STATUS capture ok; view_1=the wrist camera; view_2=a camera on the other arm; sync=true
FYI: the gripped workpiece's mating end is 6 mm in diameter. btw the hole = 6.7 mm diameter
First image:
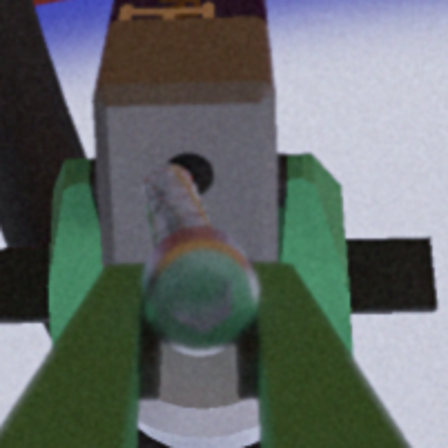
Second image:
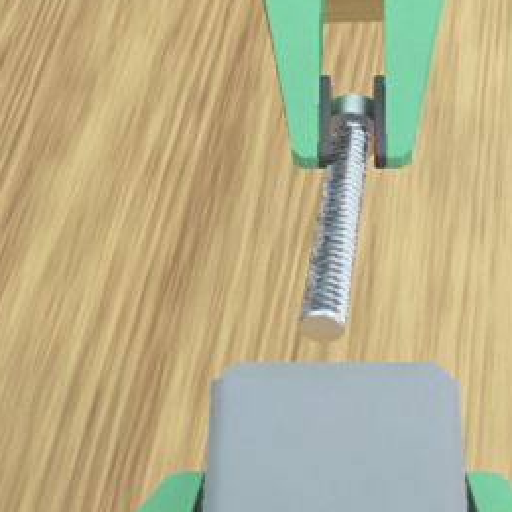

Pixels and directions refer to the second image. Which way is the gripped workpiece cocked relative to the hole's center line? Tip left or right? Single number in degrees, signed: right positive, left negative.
-7
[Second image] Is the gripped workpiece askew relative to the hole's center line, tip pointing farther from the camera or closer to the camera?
closer
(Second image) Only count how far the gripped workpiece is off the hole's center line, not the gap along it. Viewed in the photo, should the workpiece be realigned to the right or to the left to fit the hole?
Right
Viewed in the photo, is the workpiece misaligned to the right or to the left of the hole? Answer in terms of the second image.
Left
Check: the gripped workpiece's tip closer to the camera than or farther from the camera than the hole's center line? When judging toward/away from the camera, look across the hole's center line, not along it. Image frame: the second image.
farther
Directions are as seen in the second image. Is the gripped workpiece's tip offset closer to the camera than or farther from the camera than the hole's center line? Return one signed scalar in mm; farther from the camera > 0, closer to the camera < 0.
5.8
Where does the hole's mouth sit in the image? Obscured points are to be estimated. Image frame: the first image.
[188, 175]
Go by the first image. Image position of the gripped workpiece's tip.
[168, 188]
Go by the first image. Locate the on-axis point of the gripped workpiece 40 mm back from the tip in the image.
[199, 290]
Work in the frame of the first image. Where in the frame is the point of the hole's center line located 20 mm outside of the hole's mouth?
[184, 270]
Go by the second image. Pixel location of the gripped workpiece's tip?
[321, 328]
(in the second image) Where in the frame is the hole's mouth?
[337, 414]
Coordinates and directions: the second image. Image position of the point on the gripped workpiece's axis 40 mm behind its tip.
[353, 125]
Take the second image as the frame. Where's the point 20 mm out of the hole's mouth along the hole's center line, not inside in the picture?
[337, 252]
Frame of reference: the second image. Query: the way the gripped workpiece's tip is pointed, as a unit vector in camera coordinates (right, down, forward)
[-0.11, 0.65, -0.75]
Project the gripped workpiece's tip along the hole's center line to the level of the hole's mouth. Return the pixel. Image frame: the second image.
[320, 427]
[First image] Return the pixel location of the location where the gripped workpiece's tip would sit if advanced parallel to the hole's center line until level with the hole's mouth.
[171, 136]
